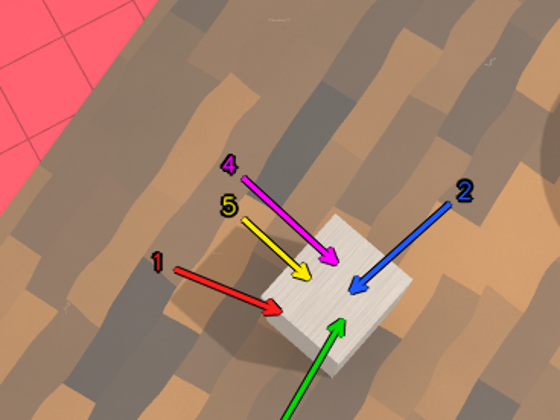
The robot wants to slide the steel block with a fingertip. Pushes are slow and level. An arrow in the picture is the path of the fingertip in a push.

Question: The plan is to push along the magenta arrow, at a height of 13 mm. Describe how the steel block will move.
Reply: It slides, and turns clockwise by about 30° (seen from above).
